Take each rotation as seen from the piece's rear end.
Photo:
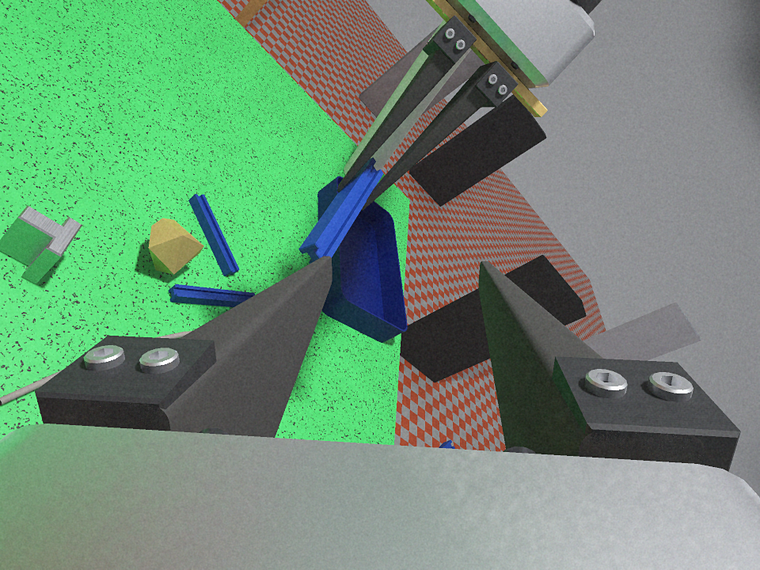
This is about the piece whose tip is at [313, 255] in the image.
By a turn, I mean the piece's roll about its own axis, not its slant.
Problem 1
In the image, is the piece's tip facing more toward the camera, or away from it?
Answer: toward
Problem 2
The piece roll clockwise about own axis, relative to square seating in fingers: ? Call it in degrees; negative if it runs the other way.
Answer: -17
